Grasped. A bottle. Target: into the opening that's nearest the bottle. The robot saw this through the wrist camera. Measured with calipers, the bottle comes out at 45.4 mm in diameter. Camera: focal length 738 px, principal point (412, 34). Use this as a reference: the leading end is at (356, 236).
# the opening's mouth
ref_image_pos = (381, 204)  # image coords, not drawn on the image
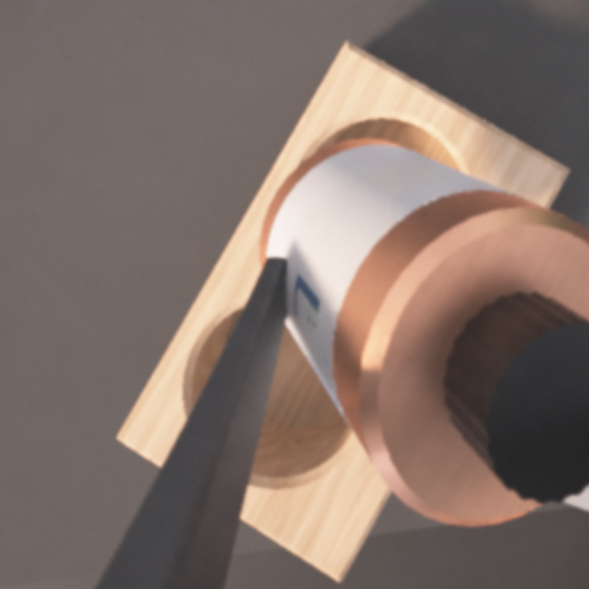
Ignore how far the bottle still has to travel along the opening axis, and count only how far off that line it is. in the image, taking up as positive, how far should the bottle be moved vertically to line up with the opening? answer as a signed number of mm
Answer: +2.3 mm
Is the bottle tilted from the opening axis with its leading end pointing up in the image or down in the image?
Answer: up
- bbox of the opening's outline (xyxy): [296, 118, 466, 291]
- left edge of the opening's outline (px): (295, 203)
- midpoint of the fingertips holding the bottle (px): (441, 281)
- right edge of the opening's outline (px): (467, 205)
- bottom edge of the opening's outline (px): (380, 292)
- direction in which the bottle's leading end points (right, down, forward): [-0.39, -0.02, 0.92]
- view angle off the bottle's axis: 25°
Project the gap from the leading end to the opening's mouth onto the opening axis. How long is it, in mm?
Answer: Hard to tell when looking along the axis: roughly 26 to 48 mm. A look from the side would settle it.
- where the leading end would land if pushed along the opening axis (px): (372, 212)
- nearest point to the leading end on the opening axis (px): (367, 226)
